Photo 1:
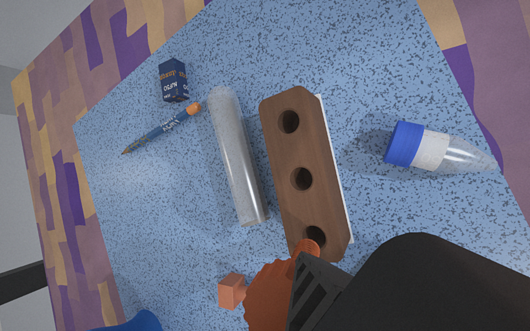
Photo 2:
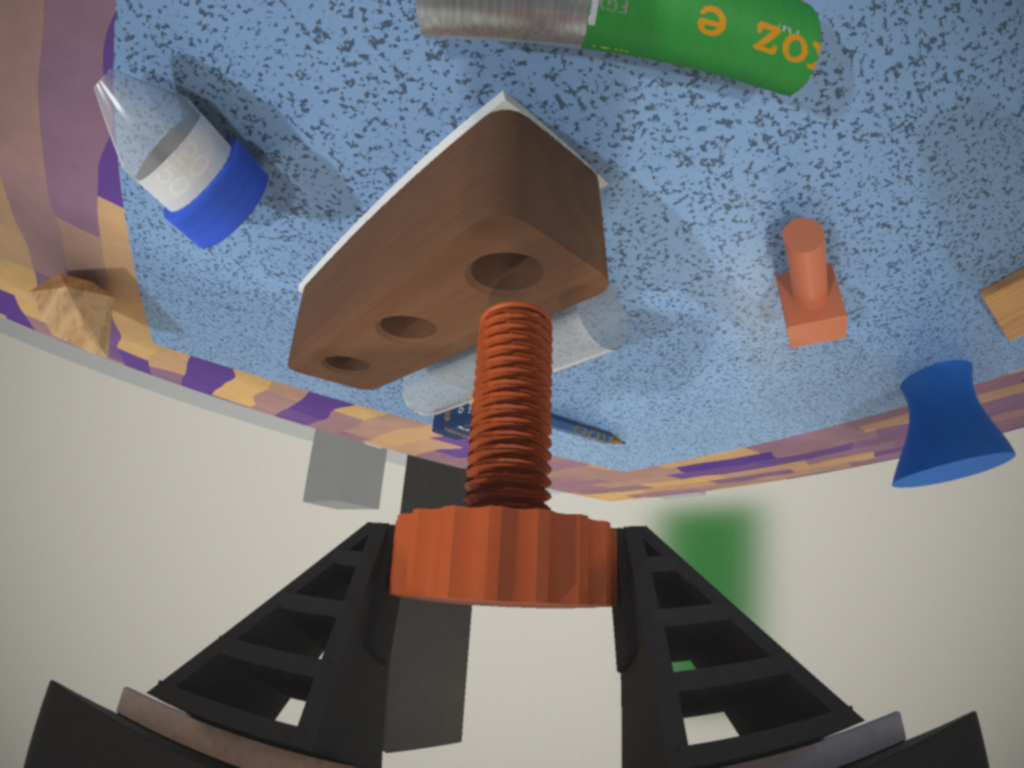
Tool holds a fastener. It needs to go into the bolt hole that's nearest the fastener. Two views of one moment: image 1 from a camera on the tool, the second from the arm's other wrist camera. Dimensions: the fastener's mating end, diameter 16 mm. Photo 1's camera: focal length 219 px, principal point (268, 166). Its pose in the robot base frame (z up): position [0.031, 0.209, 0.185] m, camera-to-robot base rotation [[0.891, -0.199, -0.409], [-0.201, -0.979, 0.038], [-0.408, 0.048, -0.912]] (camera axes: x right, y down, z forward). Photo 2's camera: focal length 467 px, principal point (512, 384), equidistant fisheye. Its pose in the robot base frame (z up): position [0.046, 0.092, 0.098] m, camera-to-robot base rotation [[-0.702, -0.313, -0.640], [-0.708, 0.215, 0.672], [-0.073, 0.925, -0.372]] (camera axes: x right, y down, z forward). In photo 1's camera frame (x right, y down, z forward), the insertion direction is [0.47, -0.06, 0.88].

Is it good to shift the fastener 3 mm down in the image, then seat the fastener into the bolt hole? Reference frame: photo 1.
No. That move goes the wrong way. Tilt the fastener's tail end 9° left and 4° up in the image, pivoting on its leading end. Shift the fastener 3 mm up in the image. Then slide it straight in.

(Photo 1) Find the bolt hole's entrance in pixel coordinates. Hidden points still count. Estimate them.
(313, 238)

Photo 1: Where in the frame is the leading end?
(308, 249)

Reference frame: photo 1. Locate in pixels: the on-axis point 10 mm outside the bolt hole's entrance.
(308, 243)

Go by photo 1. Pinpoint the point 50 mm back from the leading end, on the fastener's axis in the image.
(289, 305)

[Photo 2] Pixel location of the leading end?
(516, 321)

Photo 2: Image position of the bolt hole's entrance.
(507, 276)

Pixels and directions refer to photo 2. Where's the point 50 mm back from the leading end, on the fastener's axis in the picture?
(504, 560)

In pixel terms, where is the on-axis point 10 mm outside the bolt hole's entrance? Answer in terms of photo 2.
(506, 314)

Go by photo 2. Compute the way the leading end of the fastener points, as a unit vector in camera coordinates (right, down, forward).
[0.04, -0.88, 0.48]

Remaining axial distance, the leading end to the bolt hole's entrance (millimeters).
13 mm

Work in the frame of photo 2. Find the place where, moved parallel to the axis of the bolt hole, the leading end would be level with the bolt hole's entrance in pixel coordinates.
(517, 272)

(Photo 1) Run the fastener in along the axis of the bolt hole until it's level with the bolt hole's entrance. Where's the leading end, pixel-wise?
(313, 242)

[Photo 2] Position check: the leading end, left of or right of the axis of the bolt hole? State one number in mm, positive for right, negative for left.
2

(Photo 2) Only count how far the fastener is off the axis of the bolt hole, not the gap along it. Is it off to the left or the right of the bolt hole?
right
